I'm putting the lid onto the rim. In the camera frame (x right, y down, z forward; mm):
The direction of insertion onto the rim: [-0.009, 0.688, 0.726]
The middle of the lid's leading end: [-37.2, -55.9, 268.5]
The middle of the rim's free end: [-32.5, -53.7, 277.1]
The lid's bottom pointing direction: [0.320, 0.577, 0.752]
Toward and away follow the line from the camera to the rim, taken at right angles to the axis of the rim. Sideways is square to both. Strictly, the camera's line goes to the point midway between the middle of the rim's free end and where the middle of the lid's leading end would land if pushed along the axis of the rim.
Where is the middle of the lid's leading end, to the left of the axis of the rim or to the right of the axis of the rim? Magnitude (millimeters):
left, 5 mm

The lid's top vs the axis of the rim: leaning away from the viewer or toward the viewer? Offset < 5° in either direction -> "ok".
ok

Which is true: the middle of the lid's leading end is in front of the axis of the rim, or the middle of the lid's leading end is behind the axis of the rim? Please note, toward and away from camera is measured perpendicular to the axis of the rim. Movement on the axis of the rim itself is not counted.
in front

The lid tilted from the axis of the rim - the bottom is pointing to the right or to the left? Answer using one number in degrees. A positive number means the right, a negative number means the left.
20
